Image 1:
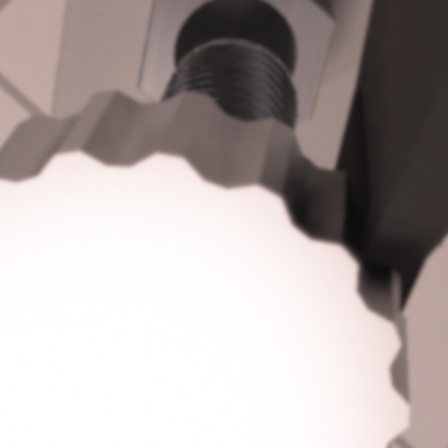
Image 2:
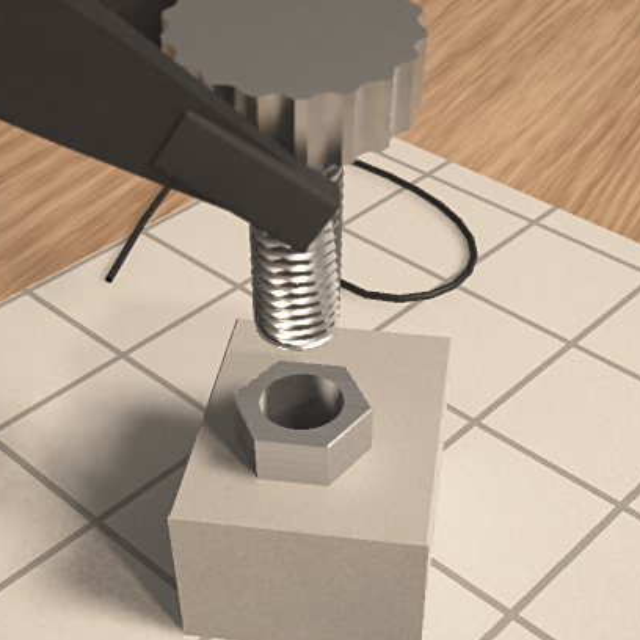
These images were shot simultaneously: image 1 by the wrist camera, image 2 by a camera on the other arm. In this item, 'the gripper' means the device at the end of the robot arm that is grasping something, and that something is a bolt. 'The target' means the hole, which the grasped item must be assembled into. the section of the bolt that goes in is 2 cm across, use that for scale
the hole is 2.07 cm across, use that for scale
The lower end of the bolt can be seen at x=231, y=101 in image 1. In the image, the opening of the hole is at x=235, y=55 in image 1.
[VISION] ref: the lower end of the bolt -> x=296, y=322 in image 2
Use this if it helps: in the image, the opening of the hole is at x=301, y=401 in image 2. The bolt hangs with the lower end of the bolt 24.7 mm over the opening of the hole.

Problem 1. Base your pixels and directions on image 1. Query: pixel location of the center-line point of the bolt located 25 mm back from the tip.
x=209, y=170
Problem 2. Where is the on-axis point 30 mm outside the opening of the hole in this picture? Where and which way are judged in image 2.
x=299, y=302
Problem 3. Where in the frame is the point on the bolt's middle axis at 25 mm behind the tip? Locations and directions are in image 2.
x=295, y=238
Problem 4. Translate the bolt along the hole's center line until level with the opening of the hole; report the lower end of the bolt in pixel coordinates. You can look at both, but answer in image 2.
x=299, y=403
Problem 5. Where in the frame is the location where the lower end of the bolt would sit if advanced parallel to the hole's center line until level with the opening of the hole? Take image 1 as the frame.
x=230, y=51
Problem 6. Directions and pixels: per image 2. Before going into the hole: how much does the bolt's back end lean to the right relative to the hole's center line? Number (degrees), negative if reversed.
1.0
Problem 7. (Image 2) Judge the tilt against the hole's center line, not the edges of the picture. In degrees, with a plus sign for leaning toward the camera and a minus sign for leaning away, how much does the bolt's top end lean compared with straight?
+7.2°
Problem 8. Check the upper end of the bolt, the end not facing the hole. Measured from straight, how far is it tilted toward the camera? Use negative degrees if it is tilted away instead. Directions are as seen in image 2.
7.2°
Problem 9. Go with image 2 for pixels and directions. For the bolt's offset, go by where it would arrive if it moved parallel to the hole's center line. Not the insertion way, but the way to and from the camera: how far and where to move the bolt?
0.8 mm farther from the camera
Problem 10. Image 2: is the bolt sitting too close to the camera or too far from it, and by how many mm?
too close to the camera, 0.8 mm
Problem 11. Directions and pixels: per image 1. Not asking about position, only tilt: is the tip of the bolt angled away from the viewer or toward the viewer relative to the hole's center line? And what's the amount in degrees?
toward, 0.6°
